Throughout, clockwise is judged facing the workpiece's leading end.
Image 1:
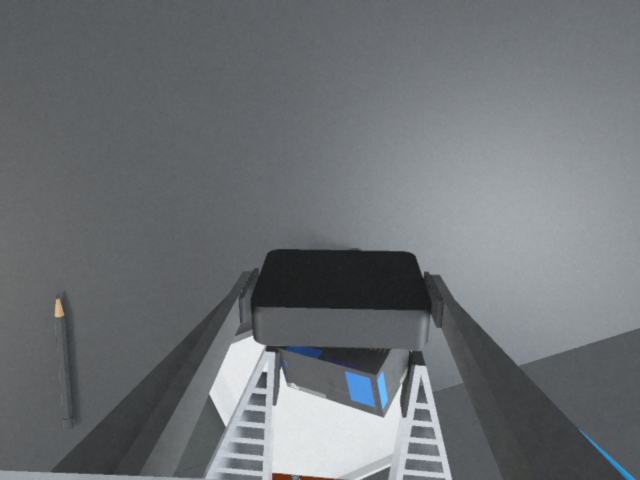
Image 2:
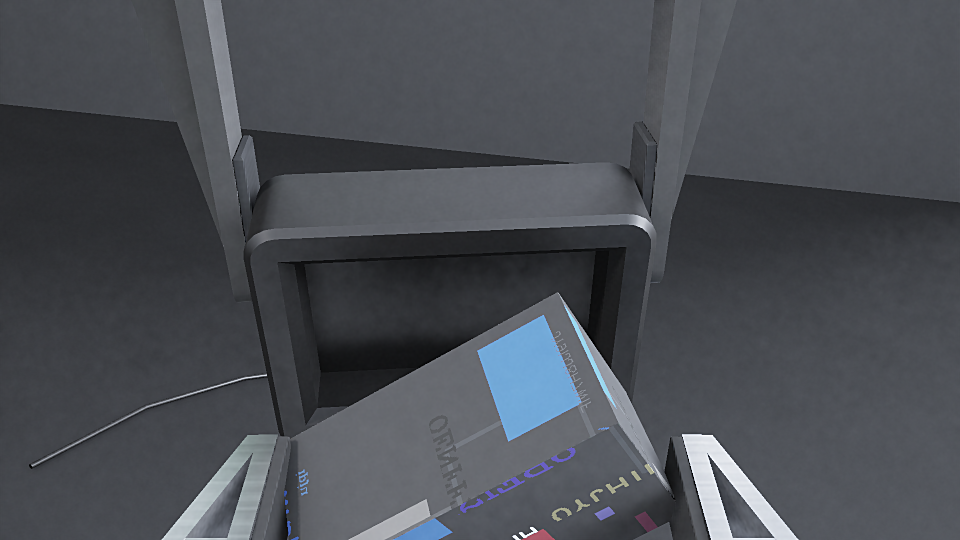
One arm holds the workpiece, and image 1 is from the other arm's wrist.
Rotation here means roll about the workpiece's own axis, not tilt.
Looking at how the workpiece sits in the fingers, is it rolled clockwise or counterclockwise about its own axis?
clockwise
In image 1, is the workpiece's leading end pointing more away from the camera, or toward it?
toward
